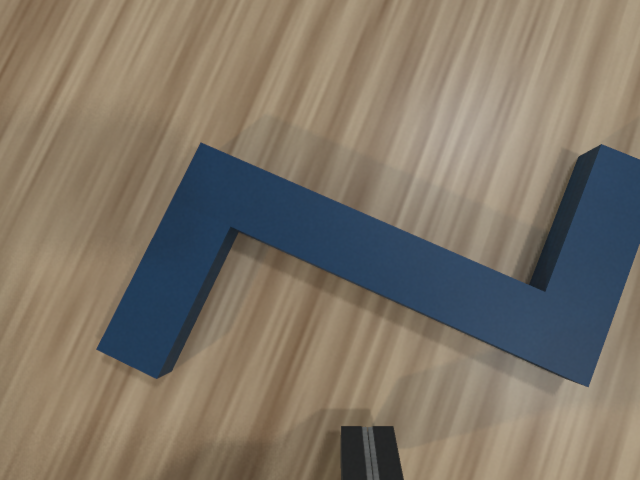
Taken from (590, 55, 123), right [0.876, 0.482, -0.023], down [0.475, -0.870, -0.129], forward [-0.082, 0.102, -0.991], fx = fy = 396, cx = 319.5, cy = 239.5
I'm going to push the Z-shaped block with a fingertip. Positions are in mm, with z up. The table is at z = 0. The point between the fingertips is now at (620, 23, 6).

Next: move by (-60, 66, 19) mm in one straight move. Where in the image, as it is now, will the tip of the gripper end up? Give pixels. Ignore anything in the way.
(286, 120)

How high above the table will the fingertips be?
25 mm

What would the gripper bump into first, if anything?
Nothing

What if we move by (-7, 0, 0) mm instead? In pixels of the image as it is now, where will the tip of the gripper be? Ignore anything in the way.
(344, 433)
